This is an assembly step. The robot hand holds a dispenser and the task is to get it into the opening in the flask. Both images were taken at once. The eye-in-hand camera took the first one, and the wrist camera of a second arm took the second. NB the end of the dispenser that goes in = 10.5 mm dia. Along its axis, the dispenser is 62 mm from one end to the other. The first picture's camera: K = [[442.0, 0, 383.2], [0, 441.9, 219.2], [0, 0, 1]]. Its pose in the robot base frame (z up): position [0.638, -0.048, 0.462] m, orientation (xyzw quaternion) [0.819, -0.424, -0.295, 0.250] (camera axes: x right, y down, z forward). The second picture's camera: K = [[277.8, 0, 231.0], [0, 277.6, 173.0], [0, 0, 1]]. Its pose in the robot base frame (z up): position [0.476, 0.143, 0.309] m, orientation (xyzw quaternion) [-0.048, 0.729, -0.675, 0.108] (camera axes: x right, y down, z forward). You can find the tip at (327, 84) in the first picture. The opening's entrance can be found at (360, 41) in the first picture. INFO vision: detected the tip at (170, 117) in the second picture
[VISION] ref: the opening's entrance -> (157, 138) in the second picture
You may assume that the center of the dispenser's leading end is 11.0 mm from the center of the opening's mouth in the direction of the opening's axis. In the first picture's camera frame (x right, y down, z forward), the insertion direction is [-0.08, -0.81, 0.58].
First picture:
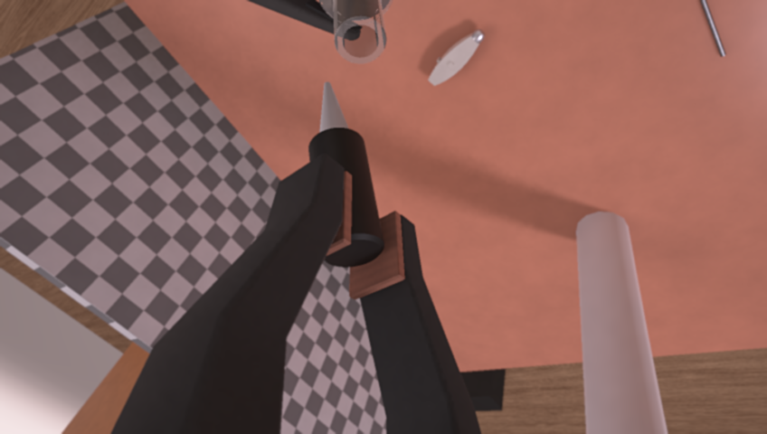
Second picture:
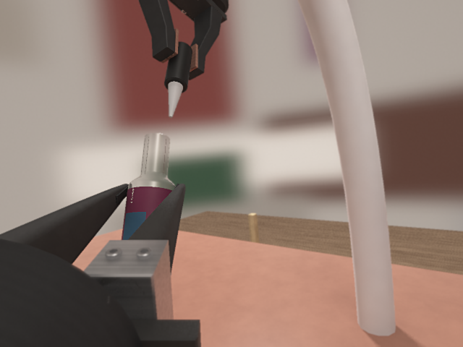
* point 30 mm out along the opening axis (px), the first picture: (365, 102)
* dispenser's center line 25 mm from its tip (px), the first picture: (336, 142)
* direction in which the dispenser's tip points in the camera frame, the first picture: [-0.17, -0.84, 0.52]
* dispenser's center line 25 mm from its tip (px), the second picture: (175, 87)
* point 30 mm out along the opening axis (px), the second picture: (161, 100)
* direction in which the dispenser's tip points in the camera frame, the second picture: [-0.05, 0.91, -0.41]
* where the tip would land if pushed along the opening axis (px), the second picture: (169, 131)
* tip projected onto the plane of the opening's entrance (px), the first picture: (327, 63)

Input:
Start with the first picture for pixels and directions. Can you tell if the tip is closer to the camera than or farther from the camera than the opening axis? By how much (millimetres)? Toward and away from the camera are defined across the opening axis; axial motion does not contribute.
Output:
8 mm farther

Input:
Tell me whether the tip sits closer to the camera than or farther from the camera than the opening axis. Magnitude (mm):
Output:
8 mm farther

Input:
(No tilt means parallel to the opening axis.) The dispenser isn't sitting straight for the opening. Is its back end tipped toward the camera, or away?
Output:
Away

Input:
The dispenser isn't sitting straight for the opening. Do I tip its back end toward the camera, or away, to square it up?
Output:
Toward
